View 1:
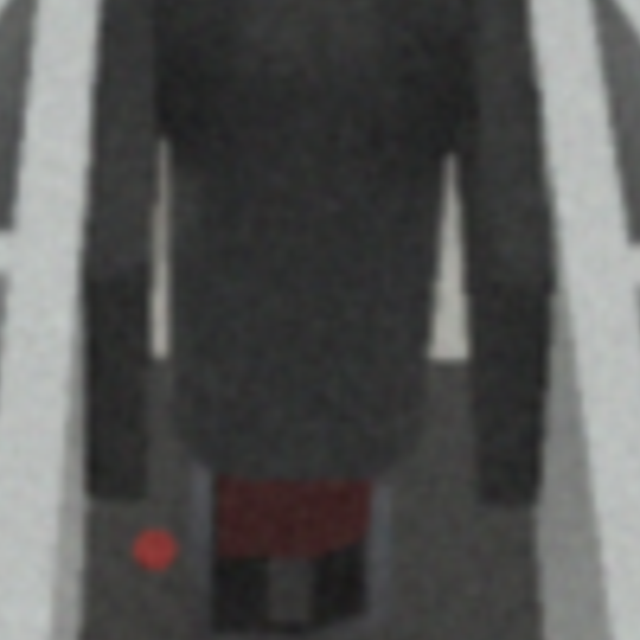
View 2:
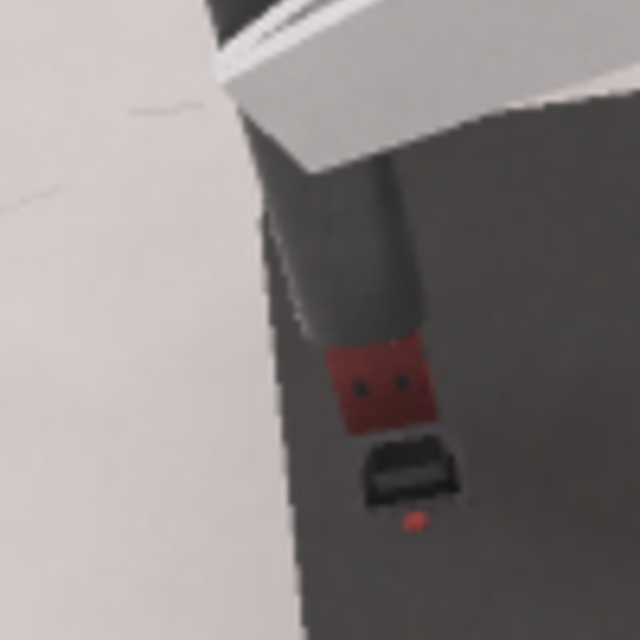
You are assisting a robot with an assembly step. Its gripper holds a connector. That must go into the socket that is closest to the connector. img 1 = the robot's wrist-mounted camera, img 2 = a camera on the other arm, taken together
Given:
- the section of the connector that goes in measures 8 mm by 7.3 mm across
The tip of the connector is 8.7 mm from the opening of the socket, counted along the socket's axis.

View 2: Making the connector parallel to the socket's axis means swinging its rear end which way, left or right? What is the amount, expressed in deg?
0 degrees
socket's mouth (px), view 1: (289, 554)
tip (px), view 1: (293, 483)
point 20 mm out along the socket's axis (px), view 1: (298, 385)
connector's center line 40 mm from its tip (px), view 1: (308, 80)
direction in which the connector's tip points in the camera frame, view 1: [0.02, 0.53, 0.85]
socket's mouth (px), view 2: (409, 470)
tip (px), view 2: (390, 402)
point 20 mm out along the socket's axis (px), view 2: (365, 307)
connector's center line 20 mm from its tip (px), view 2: (343, 230)
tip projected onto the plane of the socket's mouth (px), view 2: (408, 470)
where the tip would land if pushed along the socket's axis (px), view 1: (289, 553)
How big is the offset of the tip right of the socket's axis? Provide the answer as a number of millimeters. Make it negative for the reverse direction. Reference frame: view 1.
0.0
